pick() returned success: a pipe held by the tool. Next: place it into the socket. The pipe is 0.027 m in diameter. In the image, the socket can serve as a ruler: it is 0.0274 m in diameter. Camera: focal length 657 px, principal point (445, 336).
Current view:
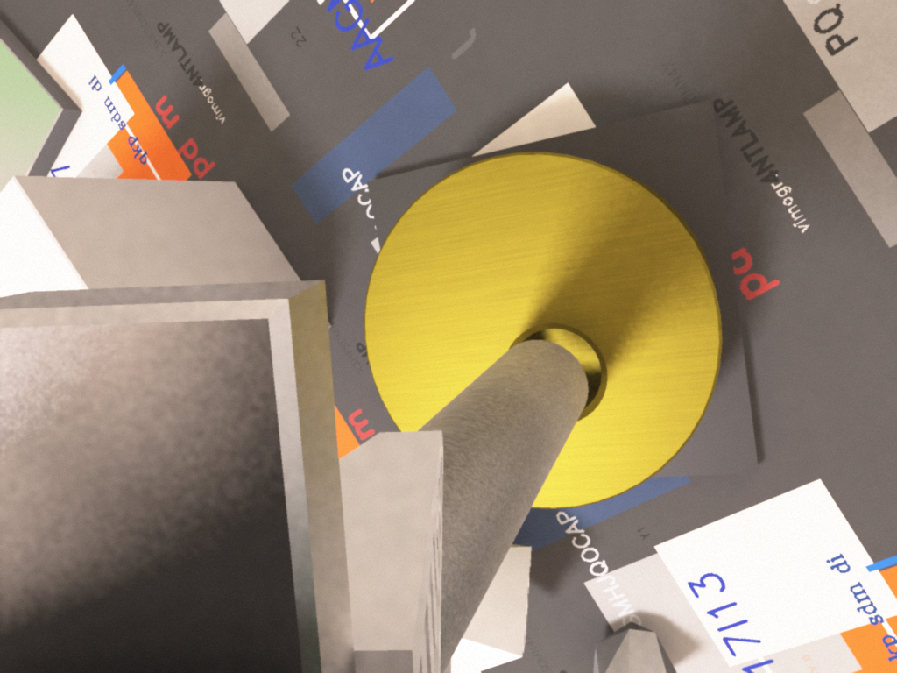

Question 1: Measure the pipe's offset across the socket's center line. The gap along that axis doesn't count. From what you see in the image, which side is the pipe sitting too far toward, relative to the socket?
The left

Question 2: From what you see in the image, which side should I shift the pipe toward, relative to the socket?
The right

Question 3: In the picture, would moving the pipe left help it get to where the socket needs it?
No

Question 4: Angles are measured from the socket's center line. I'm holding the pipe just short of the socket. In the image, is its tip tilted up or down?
Up
